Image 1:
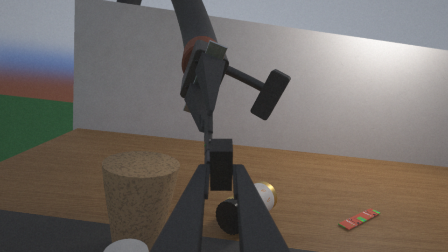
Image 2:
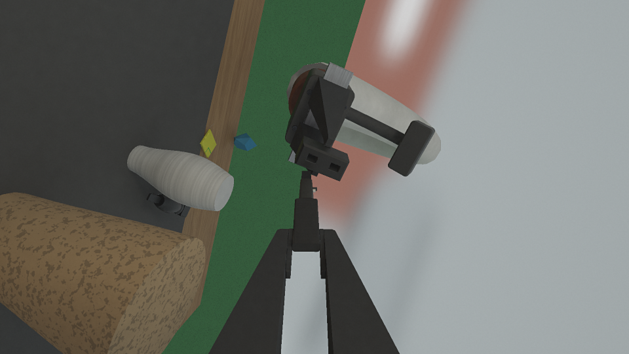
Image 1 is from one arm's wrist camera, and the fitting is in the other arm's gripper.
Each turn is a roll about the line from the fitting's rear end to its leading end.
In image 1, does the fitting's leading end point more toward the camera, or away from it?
toward
